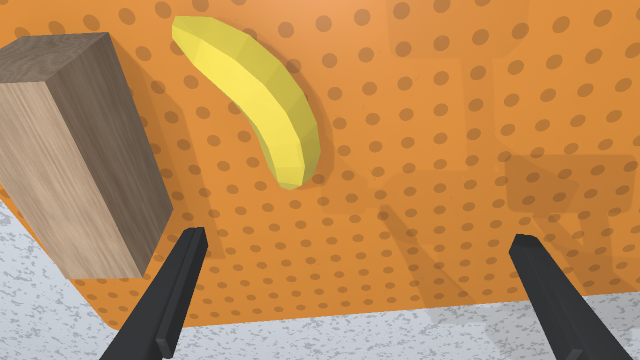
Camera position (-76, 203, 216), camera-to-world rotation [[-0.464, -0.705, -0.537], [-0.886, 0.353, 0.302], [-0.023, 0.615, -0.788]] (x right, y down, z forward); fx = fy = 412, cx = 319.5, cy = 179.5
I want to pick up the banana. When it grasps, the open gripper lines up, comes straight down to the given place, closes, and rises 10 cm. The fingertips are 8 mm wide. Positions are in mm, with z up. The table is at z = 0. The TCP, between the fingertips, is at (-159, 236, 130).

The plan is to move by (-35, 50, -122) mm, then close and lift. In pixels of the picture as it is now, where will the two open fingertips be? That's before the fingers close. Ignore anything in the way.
(223, 153) and (370, 156)

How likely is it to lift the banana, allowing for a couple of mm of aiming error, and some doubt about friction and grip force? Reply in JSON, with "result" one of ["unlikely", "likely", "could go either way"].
{"result": "likely"}

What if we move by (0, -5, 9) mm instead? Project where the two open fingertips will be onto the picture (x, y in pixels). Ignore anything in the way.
(214, 252) and (542, 259)

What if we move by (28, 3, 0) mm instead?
(130, 171) and (475, 178)

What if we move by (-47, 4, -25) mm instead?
(284, 268) and (505, 273)

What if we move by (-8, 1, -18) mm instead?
(231, 214) and (495, 219)

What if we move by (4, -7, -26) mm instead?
(234, 166) and (503, 171)

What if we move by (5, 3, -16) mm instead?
(202, 192) and (481, 198)
